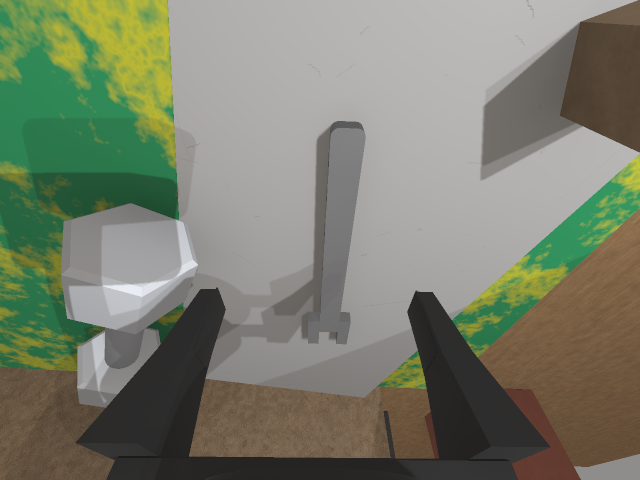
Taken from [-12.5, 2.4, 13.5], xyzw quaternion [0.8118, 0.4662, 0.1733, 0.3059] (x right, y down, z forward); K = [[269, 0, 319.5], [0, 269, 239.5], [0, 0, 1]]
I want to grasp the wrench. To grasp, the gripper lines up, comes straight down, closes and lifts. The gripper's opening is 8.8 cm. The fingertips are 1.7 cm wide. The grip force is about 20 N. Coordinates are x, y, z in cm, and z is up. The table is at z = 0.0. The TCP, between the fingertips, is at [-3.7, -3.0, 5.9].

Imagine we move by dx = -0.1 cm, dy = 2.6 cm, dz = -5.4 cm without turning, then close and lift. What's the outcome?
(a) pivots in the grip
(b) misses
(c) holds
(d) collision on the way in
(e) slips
c

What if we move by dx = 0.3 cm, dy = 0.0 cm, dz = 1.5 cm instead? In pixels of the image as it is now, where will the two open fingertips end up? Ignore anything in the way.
[216, 332] and [422, 334]

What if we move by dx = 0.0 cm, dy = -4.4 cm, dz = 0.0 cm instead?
[159, 324] and [328, 326]

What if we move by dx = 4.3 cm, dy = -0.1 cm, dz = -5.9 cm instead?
[286, 263] and [407, 265]

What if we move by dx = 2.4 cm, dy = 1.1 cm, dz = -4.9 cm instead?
[283, 250] and [420, 252]

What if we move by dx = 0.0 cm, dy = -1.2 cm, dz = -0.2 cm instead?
[205, 303] and [386, 305]

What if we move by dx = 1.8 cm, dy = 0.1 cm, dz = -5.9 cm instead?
[267, 240] and [398, 242]

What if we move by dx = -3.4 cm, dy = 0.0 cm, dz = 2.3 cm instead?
[129, 302] and [396, 306]
